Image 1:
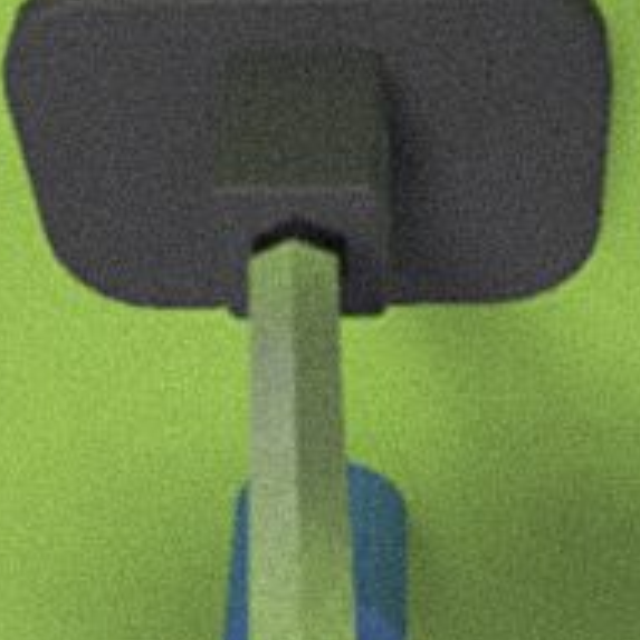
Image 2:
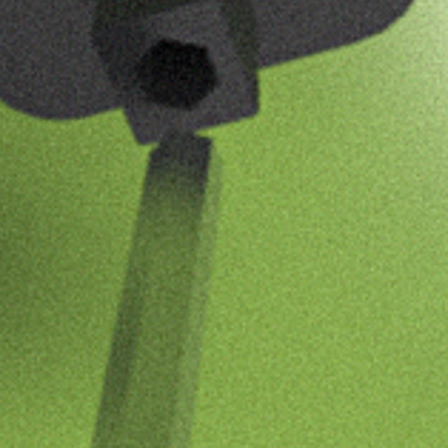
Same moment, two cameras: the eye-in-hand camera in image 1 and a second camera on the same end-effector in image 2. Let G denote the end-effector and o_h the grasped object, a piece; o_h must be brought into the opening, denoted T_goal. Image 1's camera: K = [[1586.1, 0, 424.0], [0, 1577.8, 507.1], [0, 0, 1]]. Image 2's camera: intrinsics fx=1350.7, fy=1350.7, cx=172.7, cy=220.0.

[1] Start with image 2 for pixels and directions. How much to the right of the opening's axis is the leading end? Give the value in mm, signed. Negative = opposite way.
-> 1.8
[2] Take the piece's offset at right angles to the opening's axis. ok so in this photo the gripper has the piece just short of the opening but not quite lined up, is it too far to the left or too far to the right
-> too far to the right
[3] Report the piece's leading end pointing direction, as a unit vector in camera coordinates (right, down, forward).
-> [0.10, -0.63, 0.77]
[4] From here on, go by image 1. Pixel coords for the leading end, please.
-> (294, 276)
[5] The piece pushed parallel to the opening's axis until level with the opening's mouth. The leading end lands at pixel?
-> (299, 210)
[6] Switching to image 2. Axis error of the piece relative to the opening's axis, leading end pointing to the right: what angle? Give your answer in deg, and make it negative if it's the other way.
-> 3.6
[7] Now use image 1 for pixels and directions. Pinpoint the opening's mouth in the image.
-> (300, 258)
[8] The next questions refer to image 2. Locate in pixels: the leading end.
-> (187, 159)
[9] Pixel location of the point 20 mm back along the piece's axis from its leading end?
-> (166, 284)
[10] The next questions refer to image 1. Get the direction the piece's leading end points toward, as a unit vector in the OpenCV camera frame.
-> [-0.07, -0.79, 0.61]
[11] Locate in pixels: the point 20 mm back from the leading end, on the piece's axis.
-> (299, 462)
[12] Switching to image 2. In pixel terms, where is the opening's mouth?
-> (176, 75)
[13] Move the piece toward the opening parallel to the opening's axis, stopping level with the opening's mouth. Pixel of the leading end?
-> (189, 117)
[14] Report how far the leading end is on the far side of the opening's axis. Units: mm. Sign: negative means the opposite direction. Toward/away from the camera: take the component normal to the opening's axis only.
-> 5.3
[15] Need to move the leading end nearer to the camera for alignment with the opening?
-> Yes
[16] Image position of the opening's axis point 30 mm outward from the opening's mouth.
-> (163, 248)
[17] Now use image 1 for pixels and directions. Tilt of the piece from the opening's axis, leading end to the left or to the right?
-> Left
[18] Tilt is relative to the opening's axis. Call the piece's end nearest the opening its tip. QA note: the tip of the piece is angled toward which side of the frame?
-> Left
